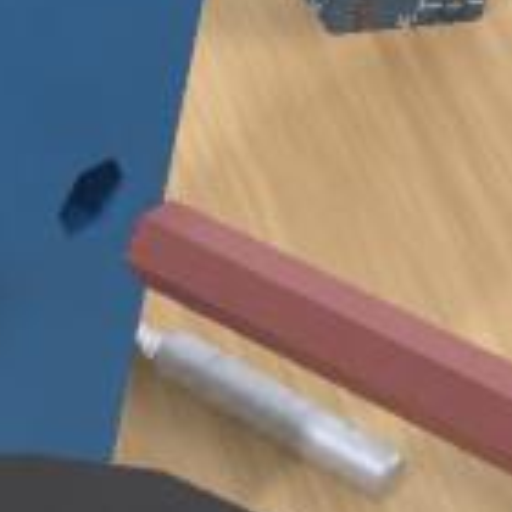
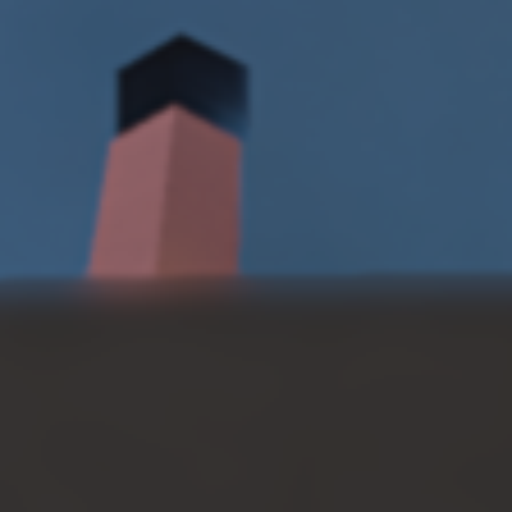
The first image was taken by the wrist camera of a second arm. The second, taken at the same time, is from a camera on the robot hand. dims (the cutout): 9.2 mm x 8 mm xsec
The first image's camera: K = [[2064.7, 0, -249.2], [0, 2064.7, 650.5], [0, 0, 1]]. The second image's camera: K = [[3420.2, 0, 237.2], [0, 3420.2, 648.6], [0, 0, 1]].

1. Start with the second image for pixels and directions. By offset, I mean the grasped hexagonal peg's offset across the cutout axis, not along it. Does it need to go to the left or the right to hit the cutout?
right
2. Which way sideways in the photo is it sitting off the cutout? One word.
left
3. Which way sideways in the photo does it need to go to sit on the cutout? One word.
right
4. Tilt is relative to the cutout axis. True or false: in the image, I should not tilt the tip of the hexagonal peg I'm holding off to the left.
False
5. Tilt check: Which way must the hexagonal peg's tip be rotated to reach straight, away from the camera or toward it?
The tip must be rotated 6.5° toward the camera.
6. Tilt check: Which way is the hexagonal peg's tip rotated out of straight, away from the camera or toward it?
The tip is rotated 6.5° away from the camera.
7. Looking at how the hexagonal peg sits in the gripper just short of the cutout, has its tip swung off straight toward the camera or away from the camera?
Its tip has swung 6.5° away from the camera.
